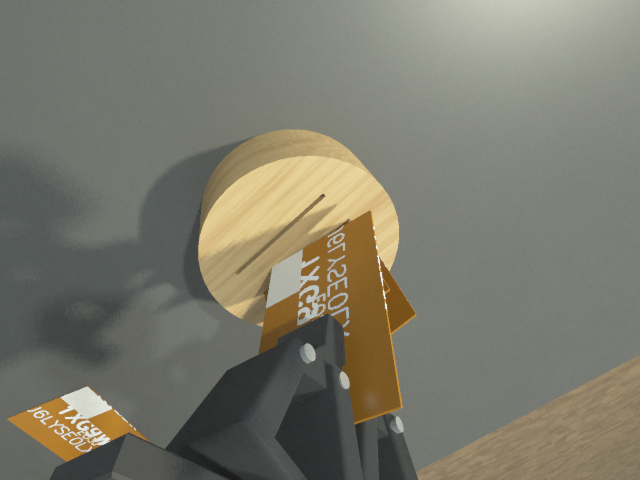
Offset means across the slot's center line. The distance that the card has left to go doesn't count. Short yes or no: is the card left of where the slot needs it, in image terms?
No
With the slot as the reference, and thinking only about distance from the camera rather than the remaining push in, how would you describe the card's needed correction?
Closer to the camera
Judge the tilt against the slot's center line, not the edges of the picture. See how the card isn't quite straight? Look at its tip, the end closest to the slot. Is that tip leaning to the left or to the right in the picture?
Right
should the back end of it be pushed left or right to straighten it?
right
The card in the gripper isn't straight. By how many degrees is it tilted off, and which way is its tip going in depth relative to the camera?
4°, tip toward the camera
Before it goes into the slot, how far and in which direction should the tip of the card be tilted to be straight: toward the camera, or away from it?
4° away from the camera
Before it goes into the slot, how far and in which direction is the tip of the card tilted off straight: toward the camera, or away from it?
4° toward the camera
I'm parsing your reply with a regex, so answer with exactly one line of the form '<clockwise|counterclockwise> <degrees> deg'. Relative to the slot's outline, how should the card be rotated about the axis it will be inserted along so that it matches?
counterclockwise 3 deg
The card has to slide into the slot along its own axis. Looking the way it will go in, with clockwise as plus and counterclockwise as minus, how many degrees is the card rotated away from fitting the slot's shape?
+3°
